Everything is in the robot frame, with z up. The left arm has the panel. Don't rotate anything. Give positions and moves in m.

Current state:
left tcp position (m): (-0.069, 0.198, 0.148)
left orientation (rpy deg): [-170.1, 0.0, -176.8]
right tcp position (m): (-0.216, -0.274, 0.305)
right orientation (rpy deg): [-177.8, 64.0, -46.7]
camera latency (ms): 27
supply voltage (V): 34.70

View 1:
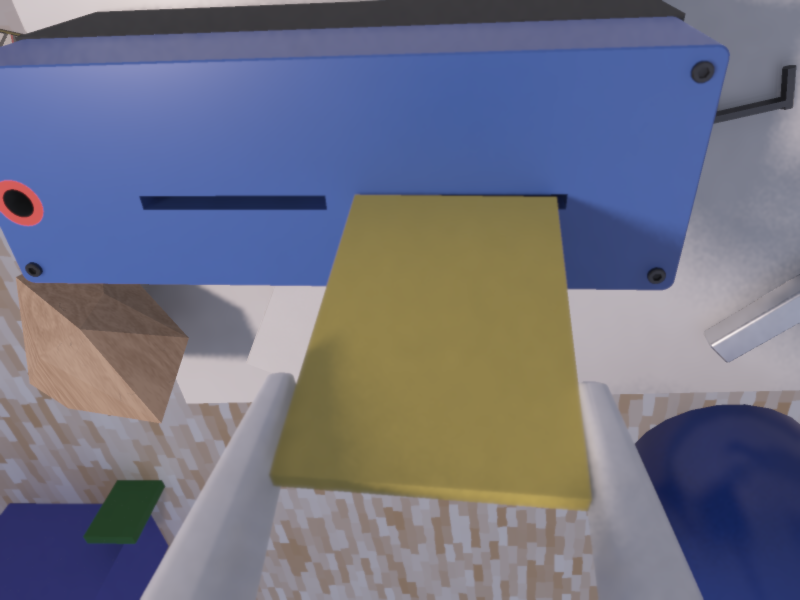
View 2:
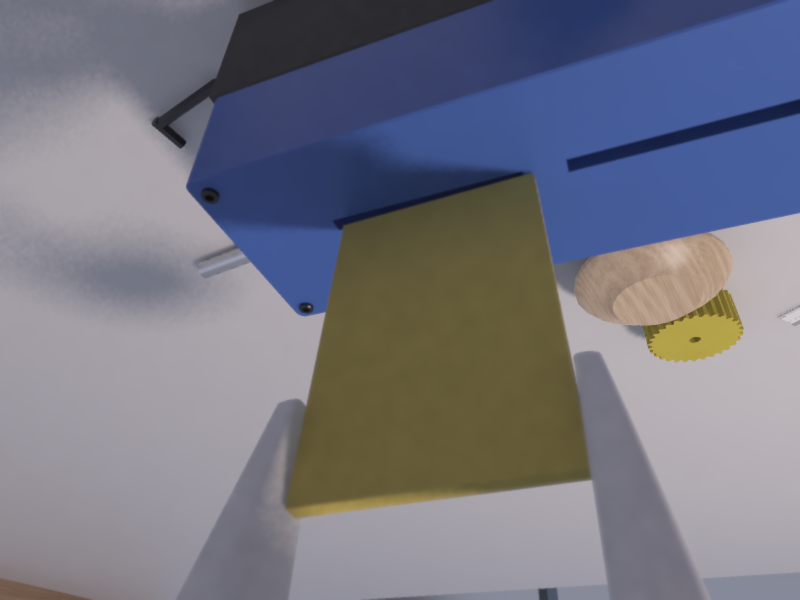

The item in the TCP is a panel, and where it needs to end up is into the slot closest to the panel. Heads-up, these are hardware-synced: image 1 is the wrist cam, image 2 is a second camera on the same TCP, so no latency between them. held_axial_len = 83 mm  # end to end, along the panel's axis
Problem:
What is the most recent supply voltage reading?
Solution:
34.70 V

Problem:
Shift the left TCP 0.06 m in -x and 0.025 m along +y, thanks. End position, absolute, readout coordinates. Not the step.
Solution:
(-0.129, 0.223, 0.148)
